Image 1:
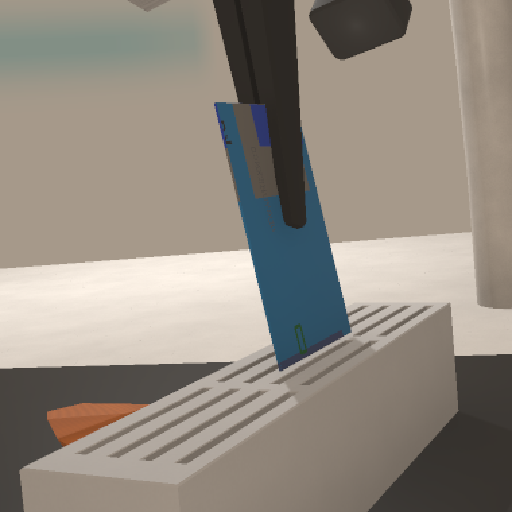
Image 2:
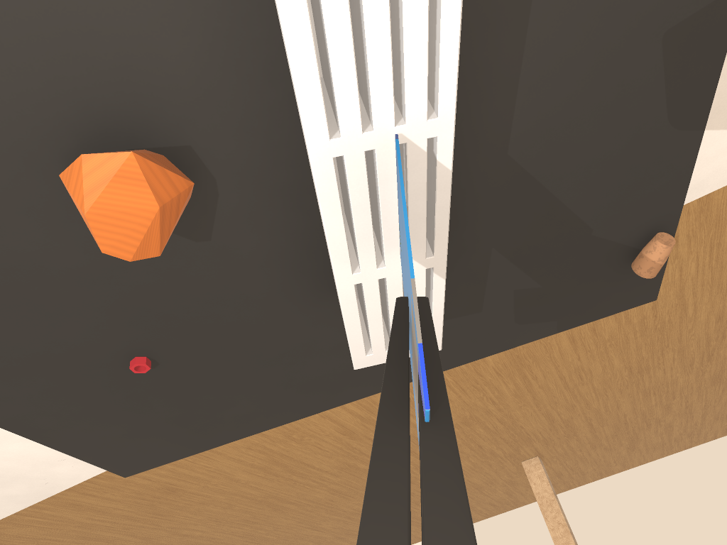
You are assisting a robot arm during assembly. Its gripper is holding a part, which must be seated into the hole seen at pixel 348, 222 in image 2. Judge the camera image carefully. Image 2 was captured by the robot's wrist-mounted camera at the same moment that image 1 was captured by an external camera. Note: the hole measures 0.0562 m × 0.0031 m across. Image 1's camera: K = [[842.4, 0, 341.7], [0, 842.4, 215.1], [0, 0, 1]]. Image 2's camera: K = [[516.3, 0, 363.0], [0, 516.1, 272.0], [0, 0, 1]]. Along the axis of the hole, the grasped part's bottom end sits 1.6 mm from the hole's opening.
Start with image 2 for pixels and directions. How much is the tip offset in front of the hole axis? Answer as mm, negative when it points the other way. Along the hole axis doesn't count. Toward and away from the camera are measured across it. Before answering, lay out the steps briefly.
Image 2: tip at (399, 201), hole at (348, 222)
Image 1: tip at (318, 350), hole at (264, 358)
Let g be the gap along the axis, d the offset away from image 2's camera, and s the offset to the right in image 2
s ≈ 18.3 mm
In image 2 it looks -2.5 mm out along the axis: 0.71 g + 0.7 d - 0.05 s = -2.5
In image 1 it looks 0.8 mm out along the axis: 0.97 g - 0.21 d - 0.09 s = 0.8
Solving: g = 1.7 mm, d = -4.0 mm
=> +4.0

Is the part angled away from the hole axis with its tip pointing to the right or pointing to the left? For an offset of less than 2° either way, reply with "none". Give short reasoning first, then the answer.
Tip at (399, 201)
50 mm back along its center line: (412, 327)
If it were straight, that would be at (444, 323)
The difference has a component of 31.8 px to the left
At about 3.69 px/mm, that's 31.8 / 3.69 = 8.6 mm
Its rear end leans asin(8.6 / 50) = 10° that way, so its tip points to the right
=> right
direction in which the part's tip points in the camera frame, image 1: [0.24, 0.97, 0.00]
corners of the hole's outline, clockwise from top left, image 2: (333, 158), (343, 156), (360, 272), (352, 274)
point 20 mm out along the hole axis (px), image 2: (360, 265)
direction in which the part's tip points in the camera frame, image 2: [-0.03, -0.77, 0.63]
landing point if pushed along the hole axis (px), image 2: (398, 198)
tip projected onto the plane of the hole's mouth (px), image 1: (318, 354)

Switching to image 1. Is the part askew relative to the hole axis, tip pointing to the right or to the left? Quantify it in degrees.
right, 9°
